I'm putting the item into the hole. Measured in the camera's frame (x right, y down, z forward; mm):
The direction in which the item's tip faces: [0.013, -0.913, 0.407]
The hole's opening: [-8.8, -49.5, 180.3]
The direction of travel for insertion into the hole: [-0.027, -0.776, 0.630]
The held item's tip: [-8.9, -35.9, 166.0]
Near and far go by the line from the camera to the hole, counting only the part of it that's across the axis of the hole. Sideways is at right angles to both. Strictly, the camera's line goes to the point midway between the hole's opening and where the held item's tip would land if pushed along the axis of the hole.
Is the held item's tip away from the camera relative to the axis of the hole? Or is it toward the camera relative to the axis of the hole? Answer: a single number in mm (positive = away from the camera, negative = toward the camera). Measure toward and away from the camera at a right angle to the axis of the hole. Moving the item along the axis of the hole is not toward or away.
-2.5

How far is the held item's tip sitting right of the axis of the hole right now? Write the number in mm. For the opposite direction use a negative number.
-0.7

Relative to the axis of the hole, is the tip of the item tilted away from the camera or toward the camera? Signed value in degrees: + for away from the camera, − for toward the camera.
-15

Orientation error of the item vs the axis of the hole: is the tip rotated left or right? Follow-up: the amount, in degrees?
right, 2 degrees
